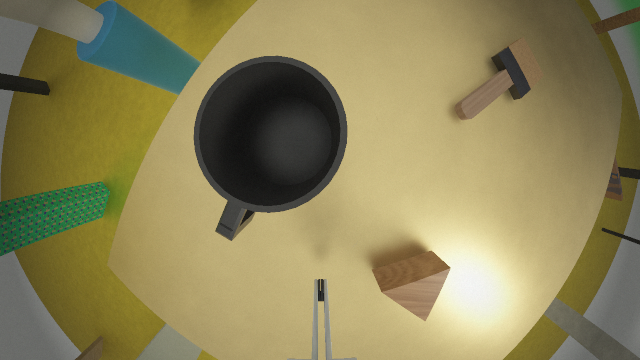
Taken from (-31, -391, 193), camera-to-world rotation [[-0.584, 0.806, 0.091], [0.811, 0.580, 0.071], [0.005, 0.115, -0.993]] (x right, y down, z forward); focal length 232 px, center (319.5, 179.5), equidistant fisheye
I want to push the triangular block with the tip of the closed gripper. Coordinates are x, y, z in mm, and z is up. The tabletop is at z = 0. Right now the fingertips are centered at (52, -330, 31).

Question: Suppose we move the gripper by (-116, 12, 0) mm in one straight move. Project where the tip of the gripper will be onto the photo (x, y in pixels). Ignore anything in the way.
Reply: (423, 176)

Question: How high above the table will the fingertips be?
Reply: 31 mm

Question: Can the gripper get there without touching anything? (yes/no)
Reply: yes

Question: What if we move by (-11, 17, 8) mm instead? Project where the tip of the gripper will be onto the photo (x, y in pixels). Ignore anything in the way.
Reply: (347, 290)
